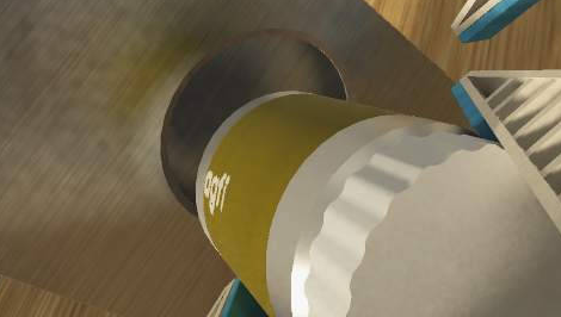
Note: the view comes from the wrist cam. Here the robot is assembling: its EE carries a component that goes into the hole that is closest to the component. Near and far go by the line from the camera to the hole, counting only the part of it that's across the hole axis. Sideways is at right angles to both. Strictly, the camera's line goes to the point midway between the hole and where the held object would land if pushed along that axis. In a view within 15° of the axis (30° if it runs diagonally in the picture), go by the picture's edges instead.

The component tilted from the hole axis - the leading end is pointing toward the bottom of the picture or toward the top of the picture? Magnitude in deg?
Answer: down, 5°
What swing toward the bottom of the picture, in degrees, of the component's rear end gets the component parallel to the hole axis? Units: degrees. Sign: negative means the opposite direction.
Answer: +5
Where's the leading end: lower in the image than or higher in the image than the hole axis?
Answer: lower
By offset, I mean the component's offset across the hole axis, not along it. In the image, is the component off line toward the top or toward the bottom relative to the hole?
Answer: Toward the bottom
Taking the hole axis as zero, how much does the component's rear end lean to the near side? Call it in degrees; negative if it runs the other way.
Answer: +13
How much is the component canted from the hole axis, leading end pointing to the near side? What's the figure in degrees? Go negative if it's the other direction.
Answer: -13
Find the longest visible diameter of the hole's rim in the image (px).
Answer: 200 px
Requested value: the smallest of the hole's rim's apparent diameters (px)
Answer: 166 px
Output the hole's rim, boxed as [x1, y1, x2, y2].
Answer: [168, 35, 350, 222]
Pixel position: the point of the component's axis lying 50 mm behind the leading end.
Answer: [390, 243]
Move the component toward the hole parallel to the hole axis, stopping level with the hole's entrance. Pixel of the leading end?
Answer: [260, 157]
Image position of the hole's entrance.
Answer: [266, 130]
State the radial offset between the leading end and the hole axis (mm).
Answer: 7.2 mm
